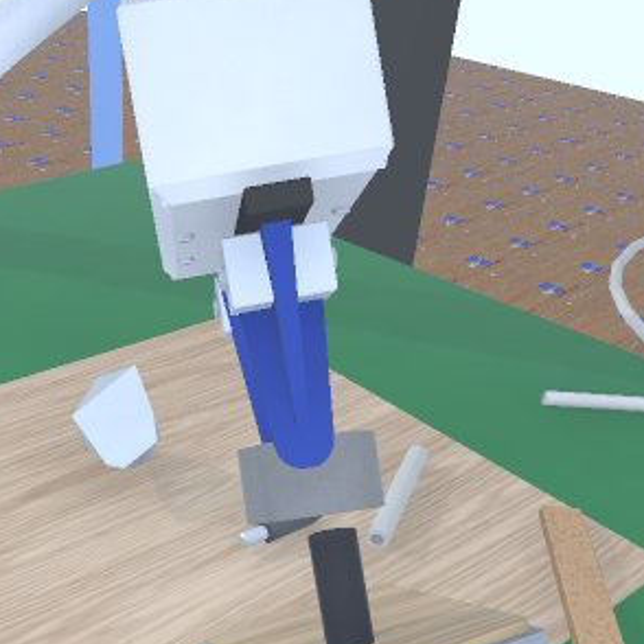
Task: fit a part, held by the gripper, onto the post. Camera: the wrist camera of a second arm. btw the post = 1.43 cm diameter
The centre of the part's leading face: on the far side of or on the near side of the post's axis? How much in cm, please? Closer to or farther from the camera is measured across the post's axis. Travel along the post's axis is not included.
Hard to tell from this view: somewhere between 0.70 cm to the near side and 0.70 cm to the far side. A closer look or another angle would help.

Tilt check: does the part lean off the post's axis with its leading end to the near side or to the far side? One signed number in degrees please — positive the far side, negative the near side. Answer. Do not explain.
-9

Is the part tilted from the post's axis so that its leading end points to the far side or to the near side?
near side
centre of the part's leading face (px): [315, 515]
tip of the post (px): [331, 533]
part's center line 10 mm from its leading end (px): [310, 480]
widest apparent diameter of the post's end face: 49 px
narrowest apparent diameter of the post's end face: 10 px
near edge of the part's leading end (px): [315, 516]
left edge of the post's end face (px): [307, 537]
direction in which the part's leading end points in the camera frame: [0.14, 0.99, 0.00]
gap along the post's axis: 0.60 cm
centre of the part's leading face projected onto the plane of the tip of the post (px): [319, 535]
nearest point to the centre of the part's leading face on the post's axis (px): [328, 513]
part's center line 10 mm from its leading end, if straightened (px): [310, 481]
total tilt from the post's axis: 9°
